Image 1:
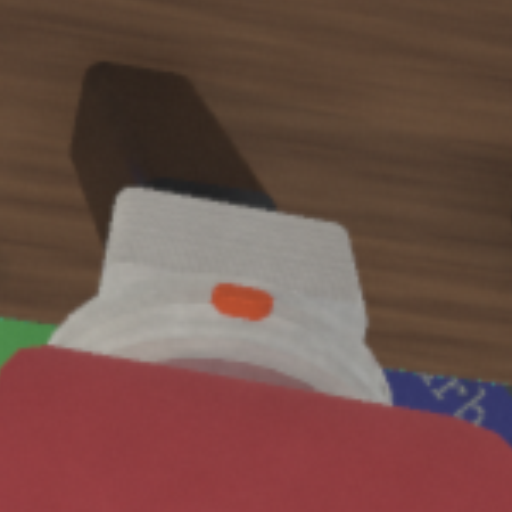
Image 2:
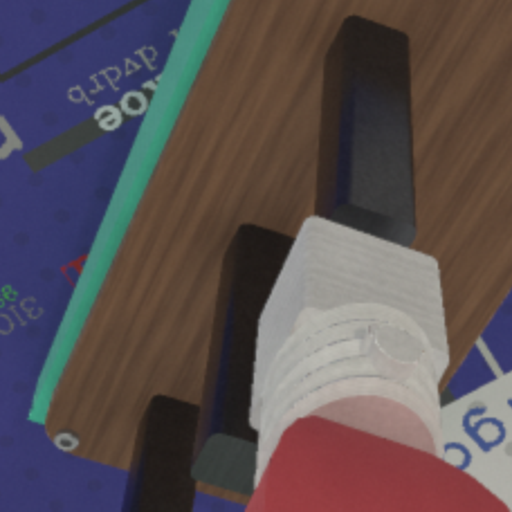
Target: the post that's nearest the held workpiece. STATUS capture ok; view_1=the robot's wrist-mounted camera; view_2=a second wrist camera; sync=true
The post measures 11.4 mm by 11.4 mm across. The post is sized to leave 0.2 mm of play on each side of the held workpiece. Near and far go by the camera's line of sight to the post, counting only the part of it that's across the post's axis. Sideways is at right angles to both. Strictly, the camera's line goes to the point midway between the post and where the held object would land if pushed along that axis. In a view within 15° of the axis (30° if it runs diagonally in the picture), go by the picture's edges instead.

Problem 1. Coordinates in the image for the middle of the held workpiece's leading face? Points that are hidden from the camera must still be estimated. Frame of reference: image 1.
(213, 313)
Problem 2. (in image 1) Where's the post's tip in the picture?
(198, 252)
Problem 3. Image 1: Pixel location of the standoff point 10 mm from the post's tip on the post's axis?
(220, 294)
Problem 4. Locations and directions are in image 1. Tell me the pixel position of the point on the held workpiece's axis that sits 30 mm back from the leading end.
(214, 490)
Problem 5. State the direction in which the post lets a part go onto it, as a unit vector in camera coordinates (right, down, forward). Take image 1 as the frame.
[-0.17, -0.21, 0.96]
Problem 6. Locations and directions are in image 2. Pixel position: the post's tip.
(363, 244)
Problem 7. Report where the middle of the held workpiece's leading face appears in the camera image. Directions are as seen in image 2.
(347, 291)
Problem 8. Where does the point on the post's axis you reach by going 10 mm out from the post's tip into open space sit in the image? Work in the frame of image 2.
(362, 303)
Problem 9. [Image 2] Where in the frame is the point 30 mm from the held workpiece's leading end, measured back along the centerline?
(349, 480)
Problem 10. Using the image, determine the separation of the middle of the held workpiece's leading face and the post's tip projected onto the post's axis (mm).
8.8 mm
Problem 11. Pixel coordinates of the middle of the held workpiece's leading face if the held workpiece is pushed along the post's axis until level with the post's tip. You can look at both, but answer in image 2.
(349, 240)
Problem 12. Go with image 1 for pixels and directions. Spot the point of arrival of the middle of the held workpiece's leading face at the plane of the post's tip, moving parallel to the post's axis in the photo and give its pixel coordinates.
(195, 276)
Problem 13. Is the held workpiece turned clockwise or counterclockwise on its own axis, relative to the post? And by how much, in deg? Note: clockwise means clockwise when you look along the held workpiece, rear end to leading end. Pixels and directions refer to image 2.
Counterclockwise, 1°
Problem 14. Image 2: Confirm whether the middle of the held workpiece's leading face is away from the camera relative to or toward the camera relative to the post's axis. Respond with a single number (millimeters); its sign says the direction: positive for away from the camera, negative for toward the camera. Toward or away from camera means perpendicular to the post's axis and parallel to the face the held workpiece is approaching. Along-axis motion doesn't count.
-0.6
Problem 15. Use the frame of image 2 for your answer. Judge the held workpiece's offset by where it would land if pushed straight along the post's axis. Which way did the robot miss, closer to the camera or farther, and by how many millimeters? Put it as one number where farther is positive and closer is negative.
-0.6 mm
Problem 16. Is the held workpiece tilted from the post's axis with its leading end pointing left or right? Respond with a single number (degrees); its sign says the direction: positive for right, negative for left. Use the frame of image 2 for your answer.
-1
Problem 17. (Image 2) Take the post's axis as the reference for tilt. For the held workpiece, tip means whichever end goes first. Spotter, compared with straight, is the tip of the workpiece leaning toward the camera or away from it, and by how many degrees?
Away from the camera, 9°
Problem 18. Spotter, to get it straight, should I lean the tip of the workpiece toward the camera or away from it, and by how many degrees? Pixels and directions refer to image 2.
Toward the camera, 9°
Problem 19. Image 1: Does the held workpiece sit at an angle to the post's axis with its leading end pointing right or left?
Right
